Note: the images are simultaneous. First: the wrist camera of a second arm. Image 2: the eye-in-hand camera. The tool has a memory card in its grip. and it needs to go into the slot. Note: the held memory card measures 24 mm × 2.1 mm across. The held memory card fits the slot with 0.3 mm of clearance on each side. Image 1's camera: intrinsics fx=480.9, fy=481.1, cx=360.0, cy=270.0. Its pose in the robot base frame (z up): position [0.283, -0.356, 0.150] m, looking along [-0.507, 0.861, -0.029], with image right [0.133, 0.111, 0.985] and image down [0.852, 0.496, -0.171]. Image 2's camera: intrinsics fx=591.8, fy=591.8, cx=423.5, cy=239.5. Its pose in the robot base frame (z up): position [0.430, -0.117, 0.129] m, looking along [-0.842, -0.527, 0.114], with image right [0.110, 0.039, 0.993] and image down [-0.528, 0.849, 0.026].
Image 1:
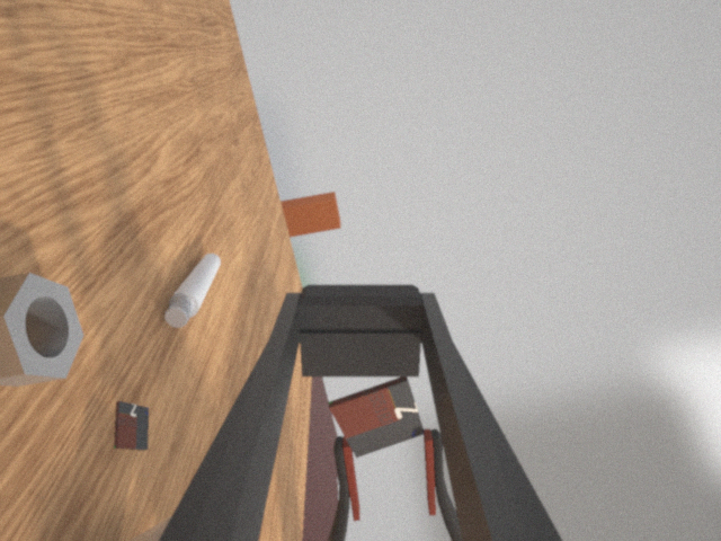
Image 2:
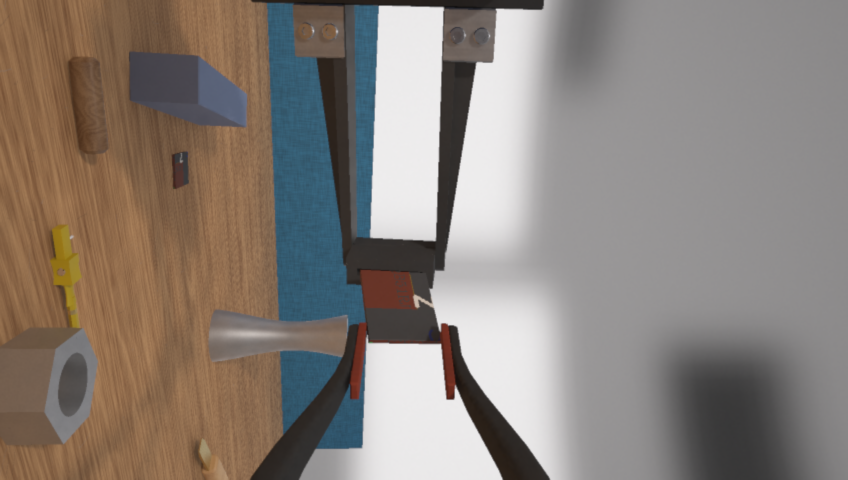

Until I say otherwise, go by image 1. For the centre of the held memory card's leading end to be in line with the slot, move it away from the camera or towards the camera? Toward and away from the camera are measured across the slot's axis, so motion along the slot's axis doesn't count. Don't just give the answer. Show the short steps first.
Image 1: leading end at (367, 391), slot at (360, 365)
Image 2: leading end at (393, 273), slot at (389, 273)
Let g be the gap along the axis, d the offset away from image 1's camera, and s the offset to the right in image 1
s ≈ 2.1 mm
In image 1 it looks 7.2 mm out along the axis: 0.83 g - 0.56 d + 0.01 s = 7.2
In image 2 it looks -0.5 mm out along the axis: 0.43 g + 0.87 d - 0.24 s = -0.5
Solving: g = 6.5 mm, d = -3.2 mm
Answer: Away
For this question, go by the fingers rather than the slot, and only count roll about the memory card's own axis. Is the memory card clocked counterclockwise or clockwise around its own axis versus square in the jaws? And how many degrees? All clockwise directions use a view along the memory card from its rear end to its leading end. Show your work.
Across its leading end, its midline runs from (328, 404) to (407, 377)
Square in the fingers, that would run from (327, 397) to (408, 384)
So it's rolled about 11° clockwise
Answer: Clockwise, 11°
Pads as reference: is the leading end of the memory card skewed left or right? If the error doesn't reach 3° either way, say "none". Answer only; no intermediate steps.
Left
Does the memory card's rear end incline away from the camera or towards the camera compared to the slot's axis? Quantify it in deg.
Away, 20°
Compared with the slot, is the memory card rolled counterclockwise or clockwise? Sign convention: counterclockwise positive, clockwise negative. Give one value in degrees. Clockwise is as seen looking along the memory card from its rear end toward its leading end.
-11
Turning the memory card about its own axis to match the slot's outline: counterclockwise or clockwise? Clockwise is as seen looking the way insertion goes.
Counterclockwise
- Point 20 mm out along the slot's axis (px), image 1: (360, 421)
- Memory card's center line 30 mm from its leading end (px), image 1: (388, 440)
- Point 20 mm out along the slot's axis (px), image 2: (382, 297)
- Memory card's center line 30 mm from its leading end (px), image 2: (404, 337)
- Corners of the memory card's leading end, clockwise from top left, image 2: (360, 269), (425, 272), (424, 276), (359, 273)
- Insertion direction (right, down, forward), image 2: [0.07, -0.36, 0.93]
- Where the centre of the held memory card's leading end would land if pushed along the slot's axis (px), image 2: (395, 265)
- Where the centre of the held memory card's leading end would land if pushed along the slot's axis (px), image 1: (367, 372)
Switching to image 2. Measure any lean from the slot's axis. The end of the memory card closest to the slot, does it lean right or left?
It leans left.
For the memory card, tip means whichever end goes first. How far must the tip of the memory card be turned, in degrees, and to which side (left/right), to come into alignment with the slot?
19 degrees, right
